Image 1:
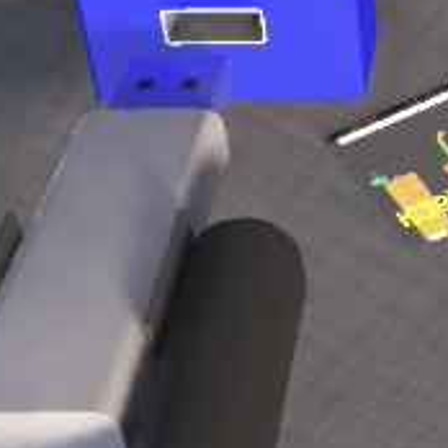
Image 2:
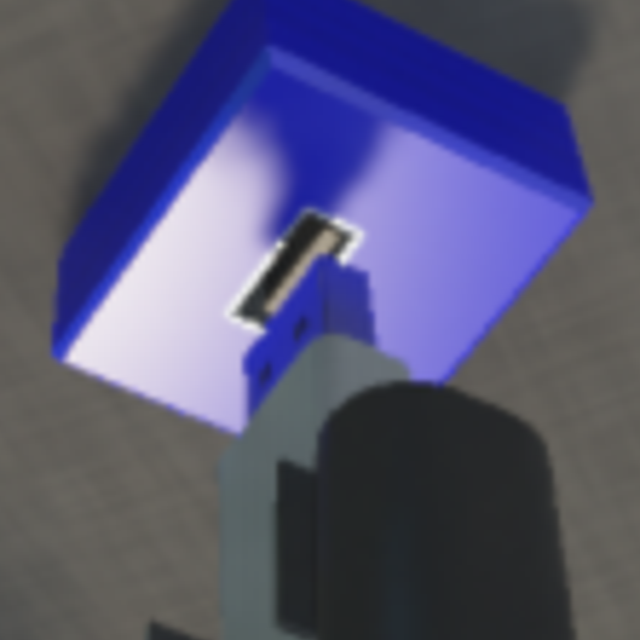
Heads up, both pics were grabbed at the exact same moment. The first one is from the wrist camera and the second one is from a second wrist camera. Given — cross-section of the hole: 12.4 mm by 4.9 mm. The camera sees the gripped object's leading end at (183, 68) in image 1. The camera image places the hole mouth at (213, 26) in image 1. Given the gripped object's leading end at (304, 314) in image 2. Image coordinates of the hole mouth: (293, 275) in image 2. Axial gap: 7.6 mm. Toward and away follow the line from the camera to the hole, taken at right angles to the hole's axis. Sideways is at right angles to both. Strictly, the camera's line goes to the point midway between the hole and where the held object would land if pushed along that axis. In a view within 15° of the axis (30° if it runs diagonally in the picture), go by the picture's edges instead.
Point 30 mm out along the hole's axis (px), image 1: (149, 198)
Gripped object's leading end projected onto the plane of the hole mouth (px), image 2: (300, 254)

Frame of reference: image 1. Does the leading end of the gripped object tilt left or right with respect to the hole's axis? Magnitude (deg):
0 deg

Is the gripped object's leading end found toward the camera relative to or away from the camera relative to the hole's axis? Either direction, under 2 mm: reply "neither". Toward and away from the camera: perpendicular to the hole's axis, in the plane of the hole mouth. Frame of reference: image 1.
neither

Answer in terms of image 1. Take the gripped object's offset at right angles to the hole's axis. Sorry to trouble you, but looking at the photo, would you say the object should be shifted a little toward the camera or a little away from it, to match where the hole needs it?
toward
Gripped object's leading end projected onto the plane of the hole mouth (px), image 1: (198, 30)
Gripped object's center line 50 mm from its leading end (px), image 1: (37, 431)
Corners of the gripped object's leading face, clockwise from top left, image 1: (131, 54), (229, 52), (234, 81), (138, 83)

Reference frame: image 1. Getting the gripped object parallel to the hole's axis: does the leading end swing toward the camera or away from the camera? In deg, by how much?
0 deg
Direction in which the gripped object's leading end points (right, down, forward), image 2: [-0.05, -0.43, 0.90]

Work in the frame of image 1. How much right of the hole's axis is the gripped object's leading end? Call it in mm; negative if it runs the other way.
-1.7
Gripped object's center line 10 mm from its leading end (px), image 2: (311, 400)

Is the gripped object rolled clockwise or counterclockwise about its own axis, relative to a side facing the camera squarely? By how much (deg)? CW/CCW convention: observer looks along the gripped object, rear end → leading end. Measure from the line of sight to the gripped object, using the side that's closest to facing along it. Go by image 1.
Counterclockwise, 26 deg
